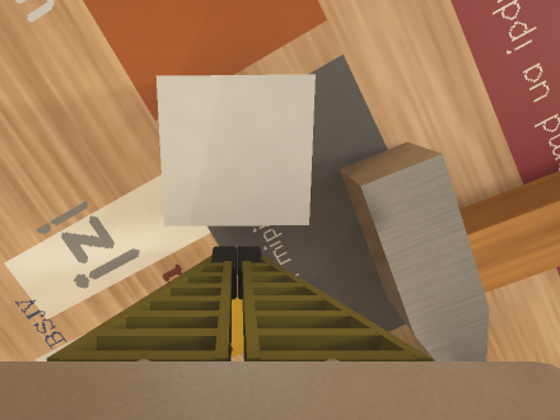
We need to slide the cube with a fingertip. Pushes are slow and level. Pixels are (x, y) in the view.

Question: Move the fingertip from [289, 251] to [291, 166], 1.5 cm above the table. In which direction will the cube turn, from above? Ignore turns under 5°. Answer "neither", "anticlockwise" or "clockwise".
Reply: anticlockwise
